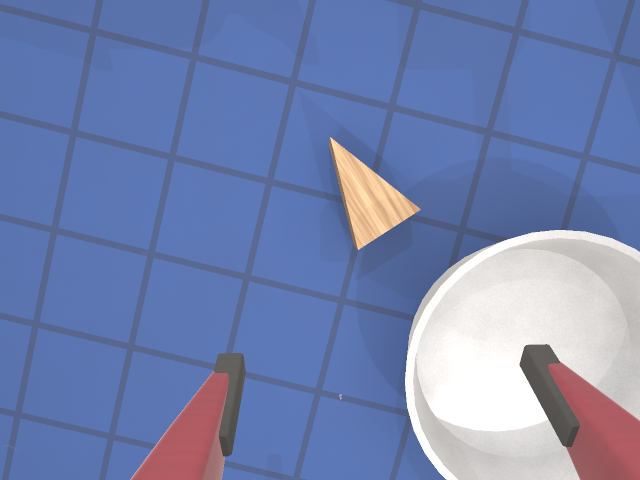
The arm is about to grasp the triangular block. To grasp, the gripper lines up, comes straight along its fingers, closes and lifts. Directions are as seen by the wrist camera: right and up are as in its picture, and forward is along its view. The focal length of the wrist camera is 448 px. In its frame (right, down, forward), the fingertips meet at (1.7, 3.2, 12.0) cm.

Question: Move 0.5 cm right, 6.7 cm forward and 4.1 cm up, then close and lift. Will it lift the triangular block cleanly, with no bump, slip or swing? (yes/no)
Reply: no

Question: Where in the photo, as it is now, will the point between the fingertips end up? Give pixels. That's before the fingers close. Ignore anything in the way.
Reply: (372, 219)
